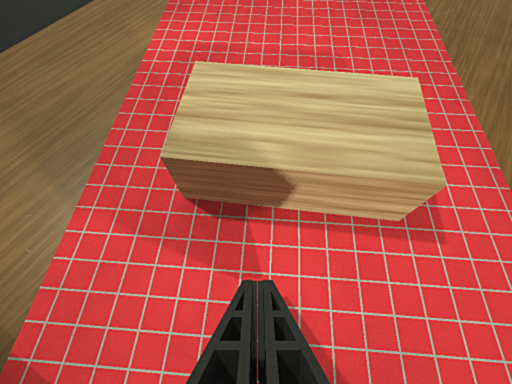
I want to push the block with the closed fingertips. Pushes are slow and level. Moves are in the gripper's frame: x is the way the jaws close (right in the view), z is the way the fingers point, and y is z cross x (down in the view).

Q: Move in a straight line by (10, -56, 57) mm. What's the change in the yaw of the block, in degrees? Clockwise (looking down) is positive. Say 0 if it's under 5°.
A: 16
